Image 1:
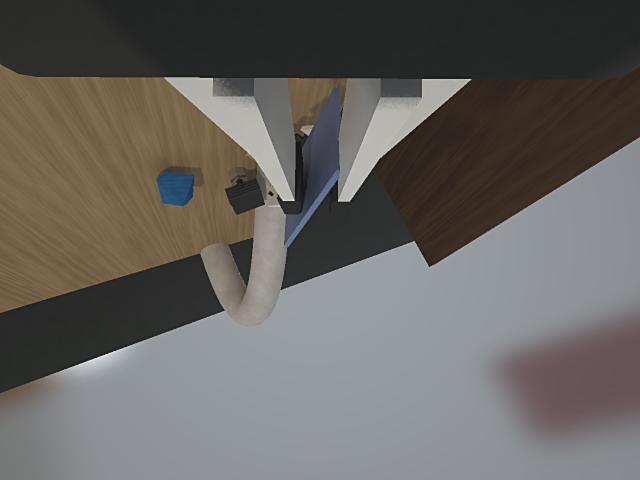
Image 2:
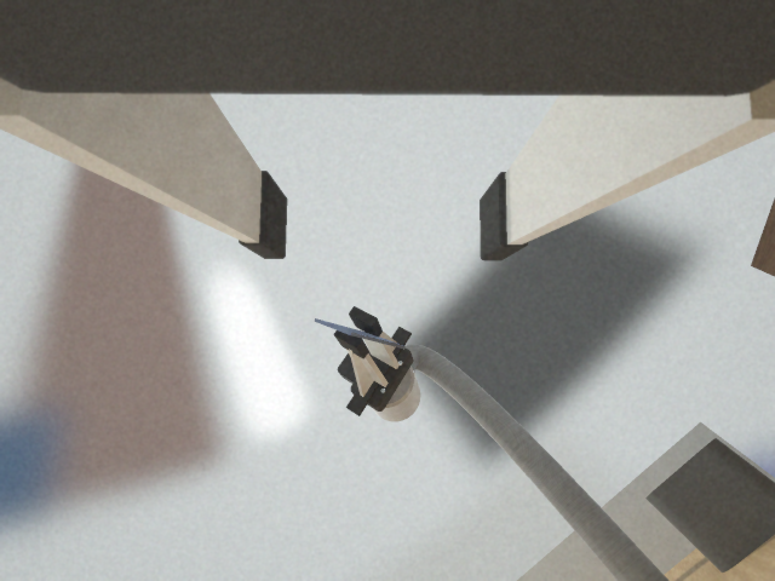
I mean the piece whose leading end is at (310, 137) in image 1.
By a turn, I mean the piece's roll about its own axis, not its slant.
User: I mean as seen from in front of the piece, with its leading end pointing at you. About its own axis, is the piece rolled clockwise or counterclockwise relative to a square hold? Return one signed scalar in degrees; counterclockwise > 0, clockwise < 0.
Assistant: 23
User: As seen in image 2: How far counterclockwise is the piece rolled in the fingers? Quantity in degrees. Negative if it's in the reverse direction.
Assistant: 23
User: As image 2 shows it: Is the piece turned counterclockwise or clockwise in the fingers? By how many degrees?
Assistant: counterclockwise, 23°
